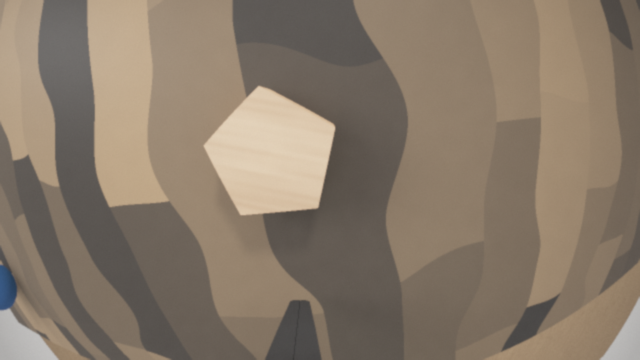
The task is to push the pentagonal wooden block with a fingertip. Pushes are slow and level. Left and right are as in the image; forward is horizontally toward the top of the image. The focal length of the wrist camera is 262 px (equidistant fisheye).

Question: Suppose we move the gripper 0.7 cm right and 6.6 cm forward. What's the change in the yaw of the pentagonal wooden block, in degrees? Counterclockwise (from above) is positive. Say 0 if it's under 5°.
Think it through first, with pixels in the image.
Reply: The push goes from [300, 304] to [313, 158].
In the image, it goes mostly up.
The center of mass is at [273, 153].
The push's line passes right of the center of mass.
Pushing up, right of the center of mass, turns it counterclockwise.
Answer: 30
